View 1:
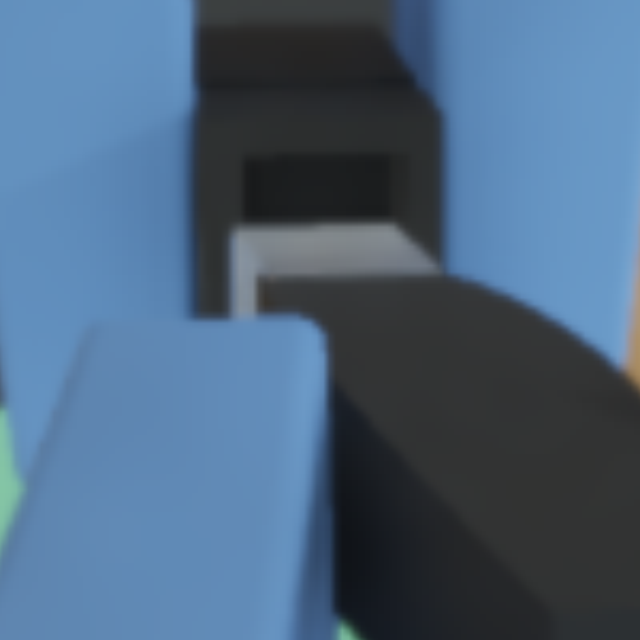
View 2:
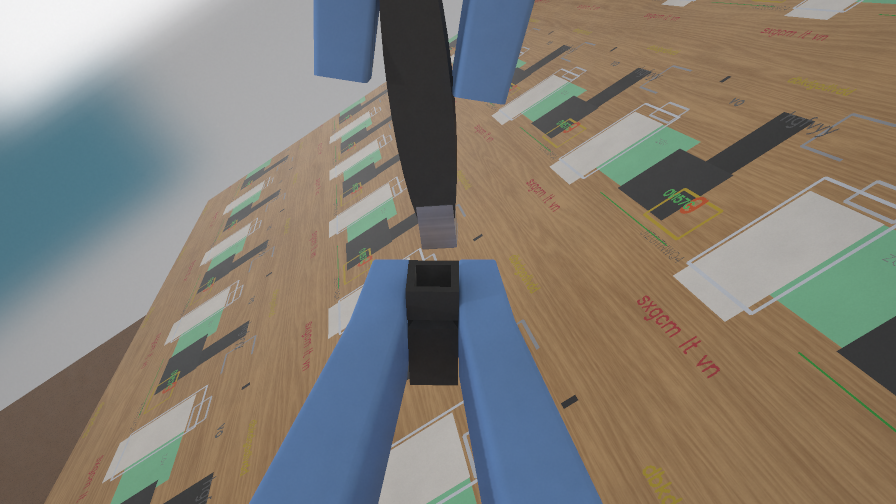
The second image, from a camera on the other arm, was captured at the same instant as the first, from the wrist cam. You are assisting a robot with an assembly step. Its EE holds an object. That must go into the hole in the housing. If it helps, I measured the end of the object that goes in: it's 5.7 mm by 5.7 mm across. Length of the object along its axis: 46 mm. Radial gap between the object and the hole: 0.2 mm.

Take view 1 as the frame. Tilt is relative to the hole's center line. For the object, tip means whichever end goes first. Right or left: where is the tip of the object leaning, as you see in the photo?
left
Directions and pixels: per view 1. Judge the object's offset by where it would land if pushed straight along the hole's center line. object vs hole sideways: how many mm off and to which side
1.3 mm, left
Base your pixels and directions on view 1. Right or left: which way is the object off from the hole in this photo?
It's off to the left.
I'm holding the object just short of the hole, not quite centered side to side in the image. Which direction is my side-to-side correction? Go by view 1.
Rightward.
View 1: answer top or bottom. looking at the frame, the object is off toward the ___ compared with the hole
bottom
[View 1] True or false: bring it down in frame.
False
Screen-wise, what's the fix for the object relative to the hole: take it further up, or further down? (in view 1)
Take it further up on the screen.
